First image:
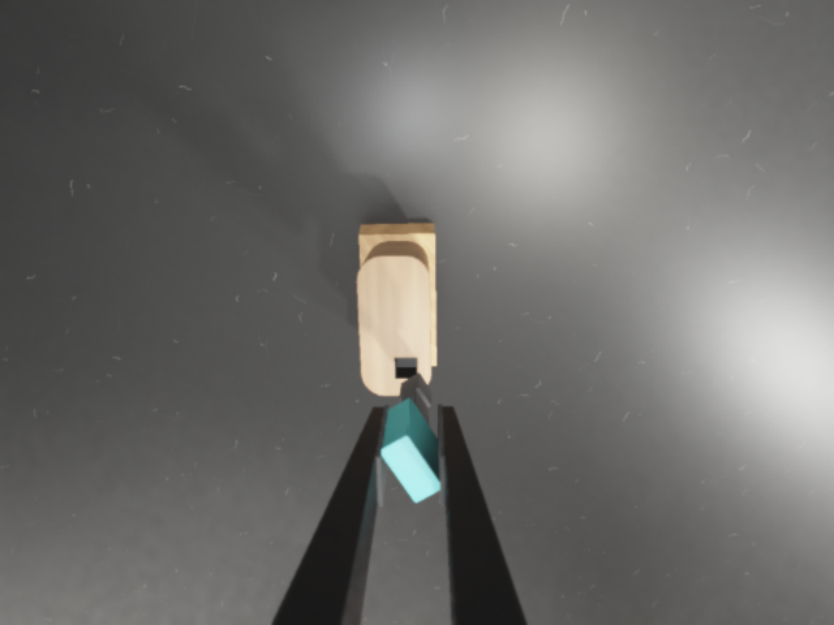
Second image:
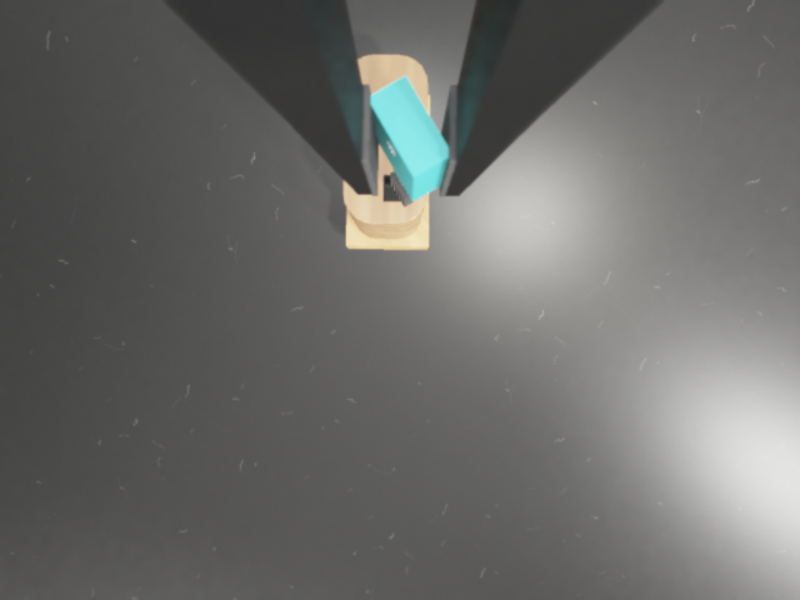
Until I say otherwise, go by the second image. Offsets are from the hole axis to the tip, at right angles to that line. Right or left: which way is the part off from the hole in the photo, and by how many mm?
Right, 3.9 mm
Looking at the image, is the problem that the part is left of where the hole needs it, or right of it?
It's right of it.
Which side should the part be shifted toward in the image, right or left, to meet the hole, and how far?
Left, 3.9 mm
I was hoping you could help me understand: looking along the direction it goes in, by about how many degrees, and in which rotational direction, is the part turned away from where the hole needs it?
31° counterclockwise
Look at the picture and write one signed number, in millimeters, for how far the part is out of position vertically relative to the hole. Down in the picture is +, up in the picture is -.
+3.0 mm
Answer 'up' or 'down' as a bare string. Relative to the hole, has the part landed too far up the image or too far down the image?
down
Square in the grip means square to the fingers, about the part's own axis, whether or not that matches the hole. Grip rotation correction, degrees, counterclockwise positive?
-31°
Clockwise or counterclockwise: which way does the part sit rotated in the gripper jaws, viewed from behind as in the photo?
Counterclockwise
